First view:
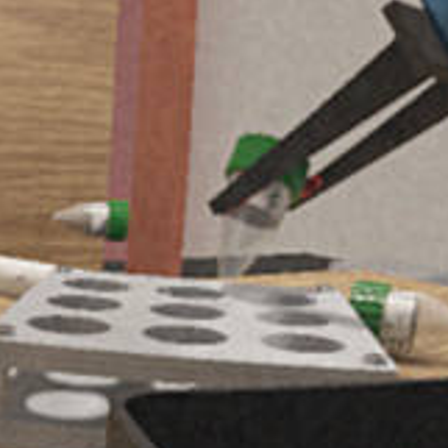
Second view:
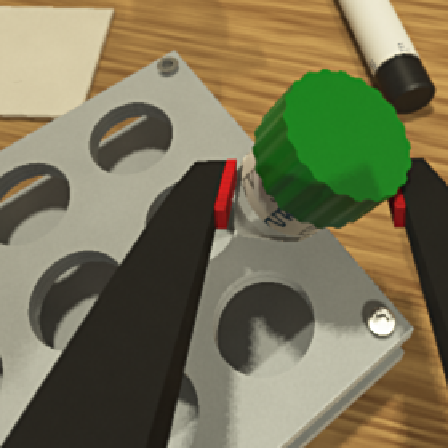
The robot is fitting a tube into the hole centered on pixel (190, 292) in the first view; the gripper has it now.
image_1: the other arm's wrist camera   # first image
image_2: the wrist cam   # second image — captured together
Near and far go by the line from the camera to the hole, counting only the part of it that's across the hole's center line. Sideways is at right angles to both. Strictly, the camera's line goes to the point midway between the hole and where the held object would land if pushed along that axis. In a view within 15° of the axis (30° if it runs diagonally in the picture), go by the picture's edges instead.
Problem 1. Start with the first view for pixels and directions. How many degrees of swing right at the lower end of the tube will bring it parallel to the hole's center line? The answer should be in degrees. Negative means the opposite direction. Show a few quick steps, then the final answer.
Lower end at (225, 277)
30 mm back along its center line: (254, 203)
If it were straight, that would be at (232, 193)
The difference has a component of 24.1 px right
At about 2.73 px/mm, that's 24.1 / 2.73 = 8.8 mm
Its top leans asin(8.8 / 30) = 17° that way, so its lower end points left
Answer: 17

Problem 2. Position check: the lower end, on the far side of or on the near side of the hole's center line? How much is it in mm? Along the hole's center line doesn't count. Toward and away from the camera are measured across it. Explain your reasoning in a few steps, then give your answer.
The first view: lower end at (225, 277), hole at (190, 292)
The second view: lower end at (244, 225), hole at (190, 220)
Let g be the gap along the axis, d the offset away from the first view's camera, and s the offset to the right in the first view
s ≈ 12.1 mm
In the first view it looks 6.5 mm out along the axis: 0.98 g + 0.18 d = 6.5
In the second view it looks 12.0 mm across the axis (right is positive): 0.98 d + 0.2 s = 12.0
Solving: g = 4.8 mm, d = 9.8 mm
Answer: 9.8 mm to the far side

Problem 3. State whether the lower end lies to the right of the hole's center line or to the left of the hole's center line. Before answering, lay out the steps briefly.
Lower end at (225, 277), hole at (190, 292)
Gap along the axis ≈ 4.8 mm
Pushed straight in, it lands at (224, 290)
Its miss has a component of 33.8 px right
Scale that way ≈ 2.8 px/mm
Offset = 33.8 / 2.8 = 12.1 mm
Answer: Right

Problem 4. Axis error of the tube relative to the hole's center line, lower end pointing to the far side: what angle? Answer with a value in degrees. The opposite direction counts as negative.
-25
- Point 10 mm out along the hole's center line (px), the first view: (192, 264)
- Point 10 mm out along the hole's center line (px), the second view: (184, 204)
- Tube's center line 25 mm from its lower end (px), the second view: (289, 185)
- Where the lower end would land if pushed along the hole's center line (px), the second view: (246, 233)

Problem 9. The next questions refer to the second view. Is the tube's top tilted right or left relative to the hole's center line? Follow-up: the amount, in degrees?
28° right

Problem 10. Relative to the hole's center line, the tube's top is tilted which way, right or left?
Right
